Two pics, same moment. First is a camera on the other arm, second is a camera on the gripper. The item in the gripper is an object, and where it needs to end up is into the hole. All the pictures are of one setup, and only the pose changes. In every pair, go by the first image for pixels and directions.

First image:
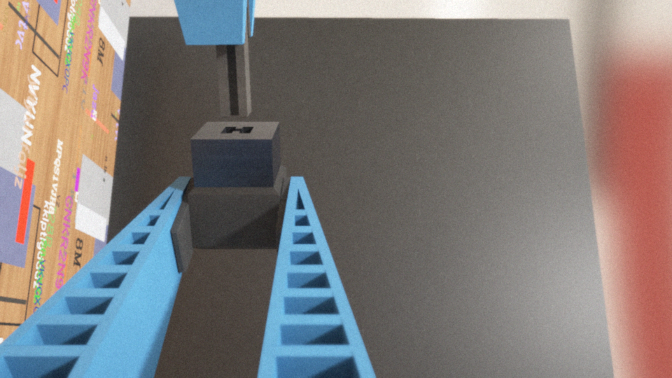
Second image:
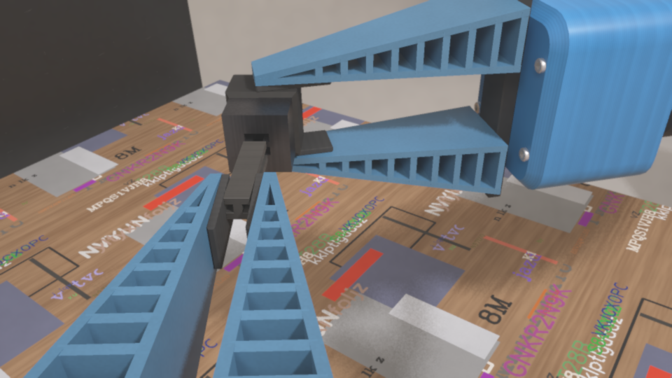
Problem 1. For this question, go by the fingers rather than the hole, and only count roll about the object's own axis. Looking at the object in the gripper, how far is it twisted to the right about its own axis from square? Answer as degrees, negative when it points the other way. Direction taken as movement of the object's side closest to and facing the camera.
0.0
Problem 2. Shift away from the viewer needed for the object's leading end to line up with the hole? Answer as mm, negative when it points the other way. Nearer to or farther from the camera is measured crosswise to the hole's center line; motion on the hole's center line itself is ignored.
0.1
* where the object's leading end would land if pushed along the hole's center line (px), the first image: x=237, y=129

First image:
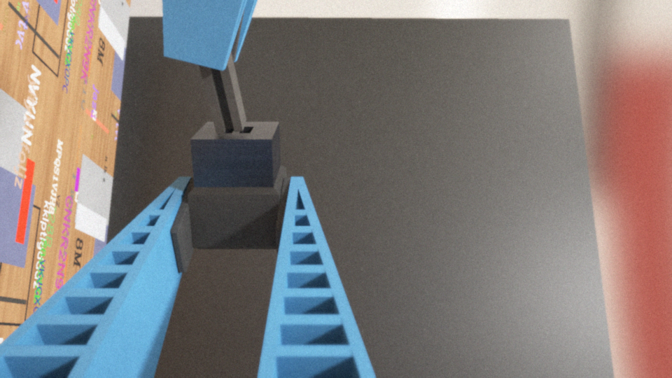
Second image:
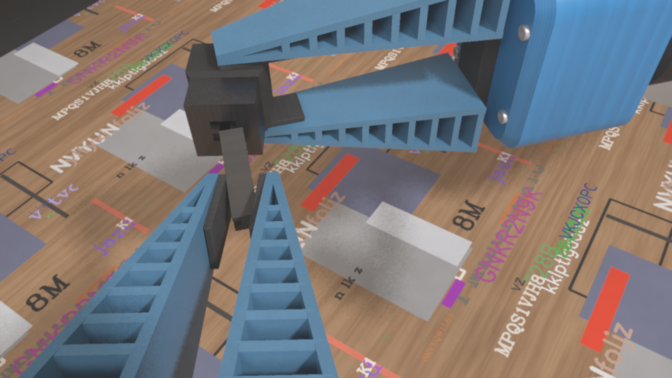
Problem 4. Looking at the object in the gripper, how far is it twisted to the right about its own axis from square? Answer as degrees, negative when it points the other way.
-1.0
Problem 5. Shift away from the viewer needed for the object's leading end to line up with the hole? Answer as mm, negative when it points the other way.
2.1
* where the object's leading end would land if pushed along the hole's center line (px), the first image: x=232, y=131
